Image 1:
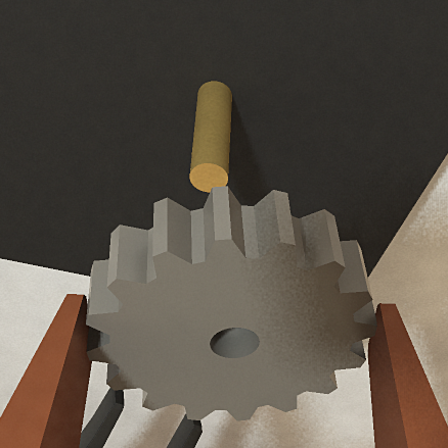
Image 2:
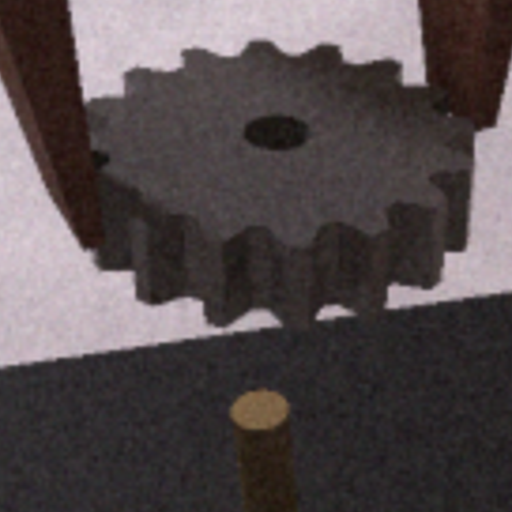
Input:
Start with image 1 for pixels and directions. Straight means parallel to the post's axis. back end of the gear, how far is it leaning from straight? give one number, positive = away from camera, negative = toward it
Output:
-2.0°

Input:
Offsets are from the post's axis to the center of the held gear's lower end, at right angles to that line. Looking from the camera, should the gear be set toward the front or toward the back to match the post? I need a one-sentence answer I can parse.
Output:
It should be set toward the back.

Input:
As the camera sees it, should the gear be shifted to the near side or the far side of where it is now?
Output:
the far side

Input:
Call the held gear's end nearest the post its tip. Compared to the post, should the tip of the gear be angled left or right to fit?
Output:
Right.

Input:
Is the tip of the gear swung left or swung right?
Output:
It's swung left.

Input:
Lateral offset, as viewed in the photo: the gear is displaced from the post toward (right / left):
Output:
Right

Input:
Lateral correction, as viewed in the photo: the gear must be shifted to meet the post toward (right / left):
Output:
Left
